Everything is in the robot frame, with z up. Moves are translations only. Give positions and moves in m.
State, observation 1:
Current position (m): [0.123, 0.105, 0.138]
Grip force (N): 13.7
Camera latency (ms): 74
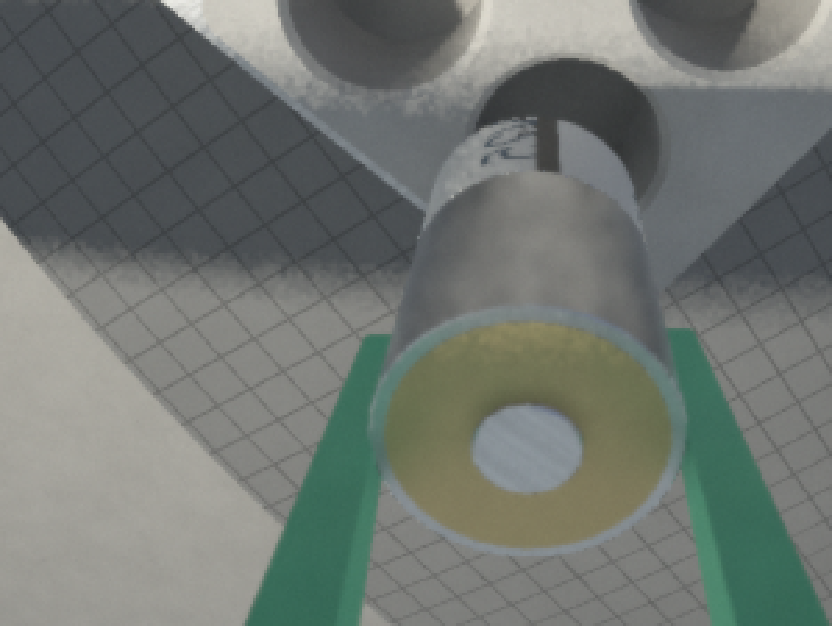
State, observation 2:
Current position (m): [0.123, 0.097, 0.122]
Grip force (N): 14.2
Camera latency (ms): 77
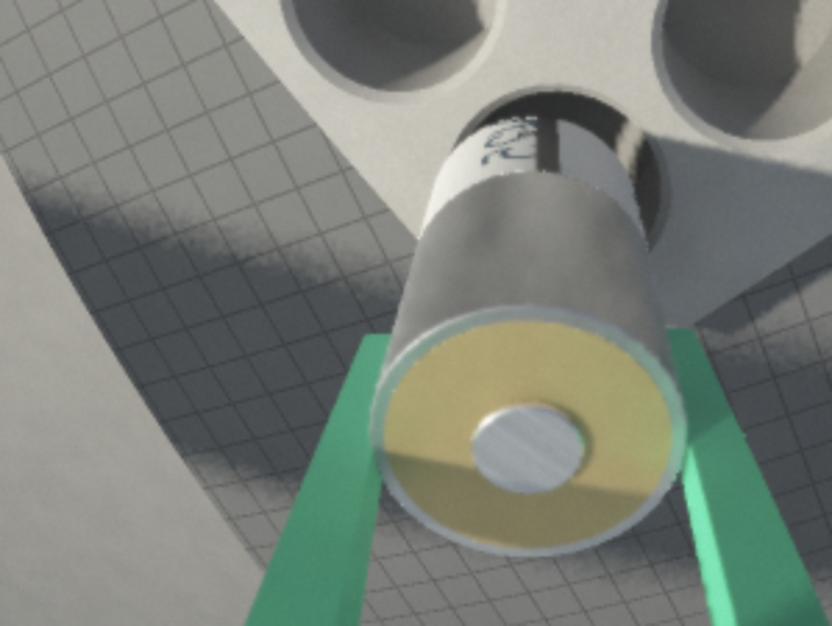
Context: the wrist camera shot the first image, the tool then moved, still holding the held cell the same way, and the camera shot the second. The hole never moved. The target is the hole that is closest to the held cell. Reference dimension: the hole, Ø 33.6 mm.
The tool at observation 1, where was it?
[0.123, 0.105, 0.138]
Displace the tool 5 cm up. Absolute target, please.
[0.123, 0.097, 0.172]
